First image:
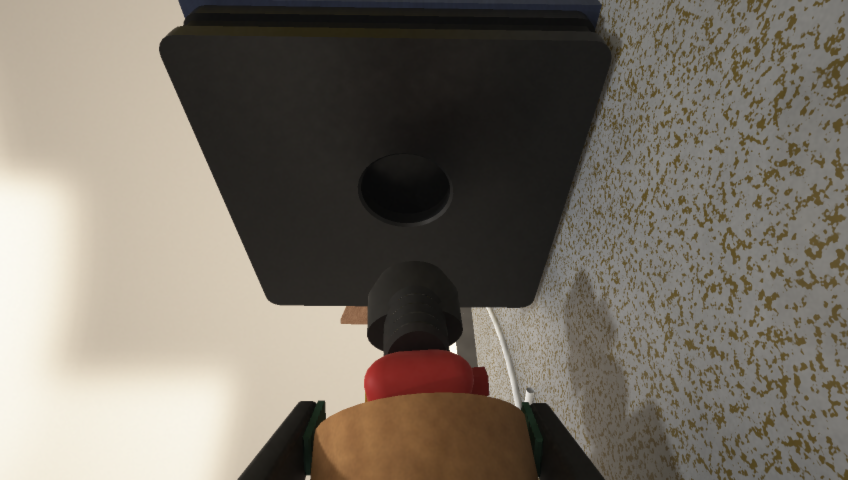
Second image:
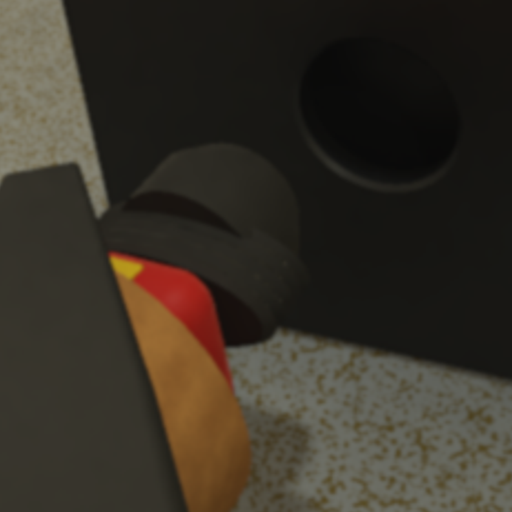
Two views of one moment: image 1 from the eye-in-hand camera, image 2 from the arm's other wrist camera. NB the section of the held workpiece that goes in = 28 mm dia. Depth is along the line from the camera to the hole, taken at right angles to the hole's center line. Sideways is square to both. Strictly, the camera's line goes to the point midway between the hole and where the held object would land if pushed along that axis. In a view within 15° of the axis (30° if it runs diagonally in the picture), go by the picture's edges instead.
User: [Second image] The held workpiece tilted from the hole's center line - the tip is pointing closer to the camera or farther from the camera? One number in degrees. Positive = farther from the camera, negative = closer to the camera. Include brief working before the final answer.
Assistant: If it were straight, the held workpiece would be seen about 43° from end-on
It's seen about 49° from end-on
Its rear end leans 49 - 43 = 6° farther from the camera, so its tip points closer to the camera
=> -6
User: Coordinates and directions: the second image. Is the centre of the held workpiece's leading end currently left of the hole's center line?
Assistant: yes
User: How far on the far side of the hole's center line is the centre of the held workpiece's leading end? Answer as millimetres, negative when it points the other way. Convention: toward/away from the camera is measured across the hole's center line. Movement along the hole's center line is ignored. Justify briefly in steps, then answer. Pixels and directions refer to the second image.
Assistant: The second image: tip at [242, 194], hole at [373, 116]
The first image: tip at [412, 281], hole at [405, 193]
Let g be the gap along the axis, d the offset away from the second image's camera, and s the offset to the right in the second image
s ≈ -9.5 mm
In the second image it looks 24.5 mm out along the axis: 0.59 g + 0.81 d + 0.03 s = 24.5
In the first image it looks 3.8 mm across the axis (right is positive): 0.83 d + 0.56 s = 3.8
Solving: g = 26.9 mm, d = 11.0 mm
=> 11.0
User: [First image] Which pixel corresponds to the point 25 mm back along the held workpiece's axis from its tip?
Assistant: [416, 353]
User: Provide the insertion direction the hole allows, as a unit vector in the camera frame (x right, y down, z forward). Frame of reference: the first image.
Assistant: [0.00, -0.72, 0.69]
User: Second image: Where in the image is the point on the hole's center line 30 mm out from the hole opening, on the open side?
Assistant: [308, 202]
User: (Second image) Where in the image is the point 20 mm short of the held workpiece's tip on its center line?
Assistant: [184, 265]
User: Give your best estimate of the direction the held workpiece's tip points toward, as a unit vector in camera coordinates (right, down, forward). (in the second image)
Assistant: [0.56, -0.49, 0.67]
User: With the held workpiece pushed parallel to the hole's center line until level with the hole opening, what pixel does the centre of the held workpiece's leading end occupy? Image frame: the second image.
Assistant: [303, 121]
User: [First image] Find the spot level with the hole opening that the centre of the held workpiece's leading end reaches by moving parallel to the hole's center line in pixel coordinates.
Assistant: [414, 223]
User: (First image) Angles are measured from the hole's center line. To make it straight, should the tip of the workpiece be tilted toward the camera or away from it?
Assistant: The tip should be tilted 2° away from the camera.
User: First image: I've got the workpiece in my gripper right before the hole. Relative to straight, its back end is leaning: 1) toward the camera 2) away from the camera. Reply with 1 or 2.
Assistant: 2
